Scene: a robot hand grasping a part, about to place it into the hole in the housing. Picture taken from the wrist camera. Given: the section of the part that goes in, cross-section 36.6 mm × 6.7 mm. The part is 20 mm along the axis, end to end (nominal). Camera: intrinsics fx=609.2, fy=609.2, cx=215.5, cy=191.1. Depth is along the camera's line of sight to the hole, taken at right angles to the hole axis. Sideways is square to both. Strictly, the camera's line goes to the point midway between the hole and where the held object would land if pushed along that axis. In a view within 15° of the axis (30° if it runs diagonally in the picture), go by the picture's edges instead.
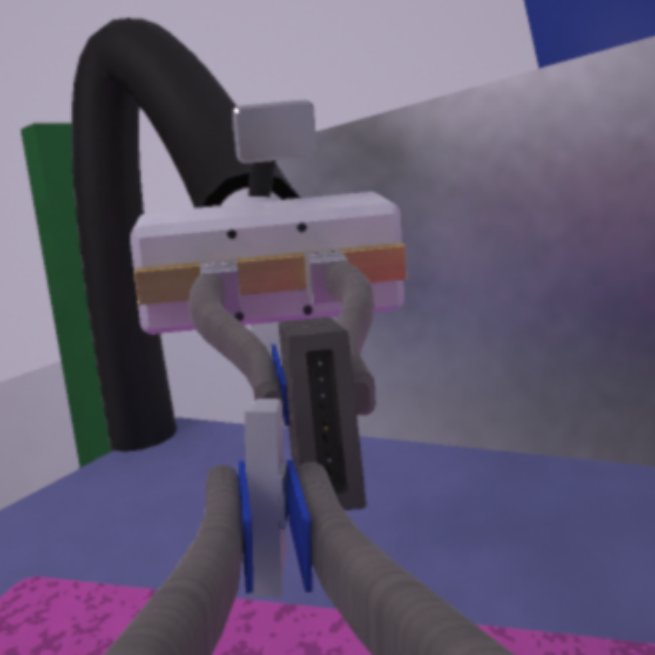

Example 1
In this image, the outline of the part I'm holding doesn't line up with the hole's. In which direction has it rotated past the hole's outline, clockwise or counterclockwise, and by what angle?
Clockwise, 4°.
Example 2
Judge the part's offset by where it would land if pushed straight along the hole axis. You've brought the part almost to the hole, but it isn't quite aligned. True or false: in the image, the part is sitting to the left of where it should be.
True
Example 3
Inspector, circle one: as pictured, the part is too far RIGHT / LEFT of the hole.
Left
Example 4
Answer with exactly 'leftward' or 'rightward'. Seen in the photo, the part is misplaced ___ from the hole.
leftward
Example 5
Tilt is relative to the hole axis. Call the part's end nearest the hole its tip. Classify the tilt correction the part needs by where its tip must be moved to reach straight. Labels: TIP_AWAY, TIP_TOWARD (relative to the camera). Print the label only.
TIP_TOWARD
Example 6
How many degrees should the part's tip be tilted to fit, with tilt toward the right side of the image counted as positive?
-8°
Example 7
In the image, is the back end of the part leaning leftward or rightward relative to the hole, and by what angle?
Leftward, 8°
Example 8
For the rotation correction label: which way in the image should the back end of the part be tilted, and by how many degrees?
Right, 8°
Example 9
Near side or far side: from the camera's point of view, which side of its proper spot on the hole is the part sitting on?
Far side
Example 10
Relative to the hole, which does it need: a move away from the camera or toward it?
toward
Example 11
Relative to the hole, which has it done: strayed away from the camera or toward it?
away
